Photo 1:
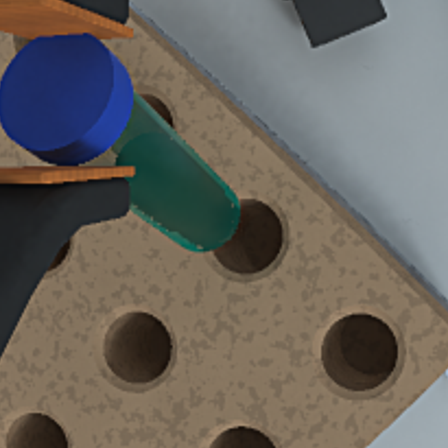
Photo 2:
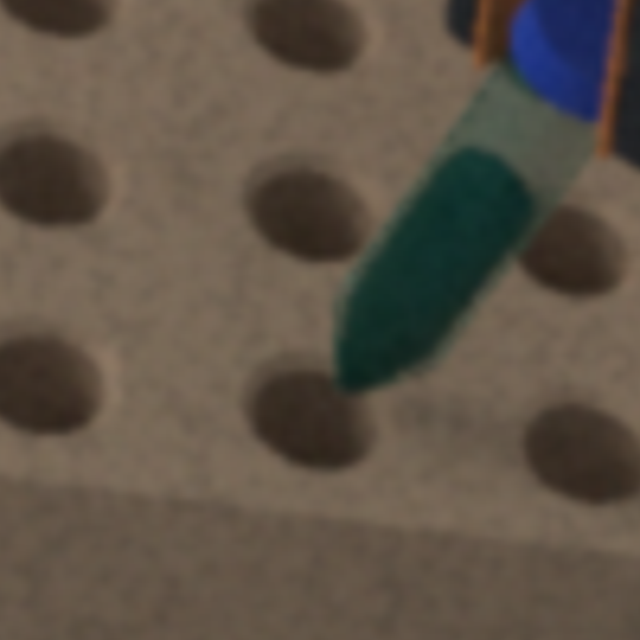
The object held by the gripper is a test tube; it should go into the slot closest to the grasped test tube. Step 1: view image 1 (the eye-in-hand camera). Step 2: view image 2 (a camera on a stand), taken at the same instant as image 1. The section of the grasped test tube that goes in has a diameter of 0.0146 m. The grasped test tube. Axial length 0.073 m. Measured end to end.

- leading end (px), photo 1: x=224, y=232
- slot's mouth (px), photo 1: x=244, y=235
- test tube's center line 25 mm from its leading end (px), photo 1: x=181, y=196
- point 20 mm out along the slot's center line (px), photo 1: x=219, y=231
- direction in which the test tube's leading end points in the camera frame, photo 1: [0.46, 0.33, 0.83]
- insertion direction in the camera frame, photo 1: [0.42, 0.12, 0.90]
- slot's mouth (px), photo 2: x=318, y=410
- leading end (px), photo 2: x=346, y=385
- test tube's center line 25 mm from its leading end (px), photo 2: x=430, y=268
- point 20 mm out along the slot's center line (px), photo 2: x=353, y=296
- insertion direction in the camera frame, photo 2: [-0.21, 0.78, 0.58]
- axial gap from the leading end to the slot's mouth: 2.7 mm
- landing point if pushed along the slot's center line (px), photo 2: x=341, y=400
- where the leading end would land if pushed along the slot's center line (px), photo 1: x=227, y=233
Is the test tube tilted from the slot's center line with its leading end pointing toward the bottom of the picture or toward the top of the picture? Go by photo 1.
down
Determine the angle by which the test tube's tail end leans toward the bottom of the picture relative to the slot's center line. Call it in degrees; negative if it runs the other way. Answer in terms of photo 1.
-12
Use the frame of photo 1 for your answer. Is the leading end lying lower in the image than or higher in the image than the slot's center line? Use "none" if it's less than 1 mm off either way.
none
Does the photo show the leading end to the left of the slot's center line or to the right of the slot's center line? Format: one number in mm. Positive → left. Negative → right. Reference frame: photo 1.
3.5
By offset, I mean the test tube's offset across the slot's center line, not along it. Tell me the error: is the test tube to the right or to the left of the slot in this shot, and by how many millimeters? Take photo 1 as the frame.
To the left, 3.5 millimeters
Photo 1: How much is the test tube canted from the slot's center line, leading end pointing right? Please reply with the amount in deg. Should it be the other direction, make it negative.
3
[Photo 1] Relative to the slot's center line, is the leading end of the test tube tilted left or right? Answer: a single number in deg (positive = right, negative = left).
3
